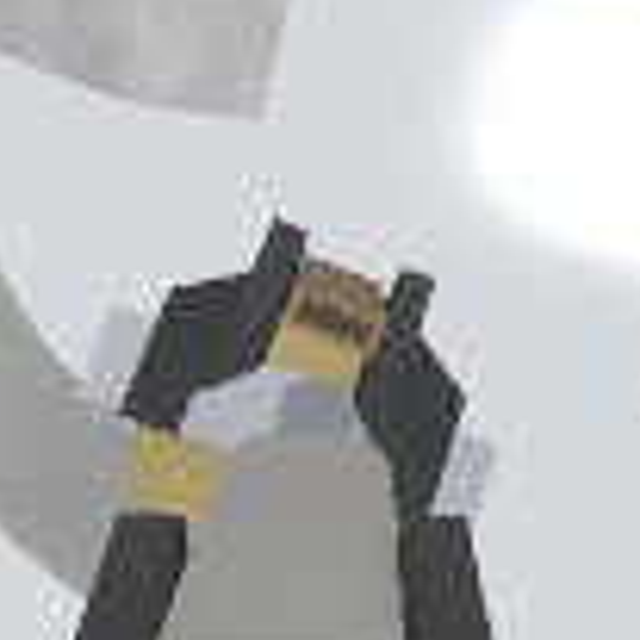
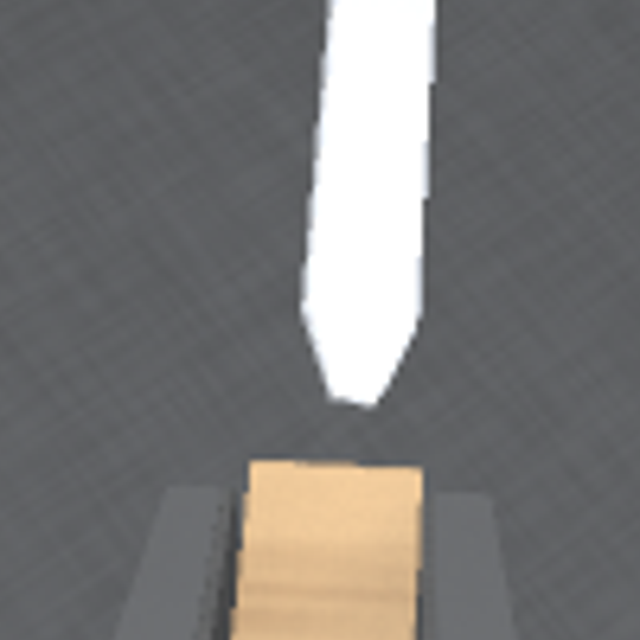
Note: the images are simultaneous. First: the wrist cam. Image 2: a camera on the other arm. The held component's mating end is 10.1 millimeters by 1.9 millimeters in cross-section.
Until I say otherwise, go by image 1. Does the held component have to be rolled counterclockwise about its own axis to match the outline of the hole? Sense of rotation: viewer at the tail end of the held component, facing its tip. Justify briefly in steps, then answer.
Across its tip, its midline runs from (309, 380) to (334, 380)
Matched to the hole, that would run from (310, 376) to (333, 385)
So it's rolled about 21° counterclockwise
Final answer: no
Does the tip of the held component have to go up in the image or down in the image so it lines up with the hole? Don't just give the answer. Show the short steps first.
Tip at (321, 380), hole at (334, 322)
Gap along the axis ≈ 3.8 mm
Pushed straight in, it lands at (322, 375)
Its miss has a component of 53.6 px down in the image
Scale that way ≈ 6.3 px/mm
Offset = 53.6 / 6.3 = 8.5 mm
Final answer: up
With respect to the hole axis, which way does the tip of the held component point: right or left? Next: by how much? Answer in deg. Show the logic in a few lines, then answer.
Tip at (321, 380)
50 mm back along its center line: (310, 465)
If it were straight, that would be at (313, 466)
The difference has a component of 3.2 px left
At about 8.33 px/mm, that's 3.2 / 8.33 = 0.4 mm
Its tail end leans asin(0.4 / 50) = 0° that way
Final answer: 0°
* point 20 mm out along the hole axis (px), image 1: (332, 345)
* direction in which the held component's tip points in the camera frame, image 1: [-0.02, -0.25, 0.97]
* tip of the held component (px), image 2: (353, 400)
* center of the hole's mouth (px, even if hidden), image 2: (339, 477)
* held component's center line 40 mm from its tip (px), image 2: (381, 22)
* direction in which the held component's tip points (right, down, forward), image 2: [-0.06, 0.92, -0.40]
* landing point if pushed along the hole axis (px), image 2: (350, 441)
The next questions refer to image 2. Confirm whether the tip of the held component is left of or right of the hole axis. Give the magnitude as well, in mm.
right, 0.7 mm
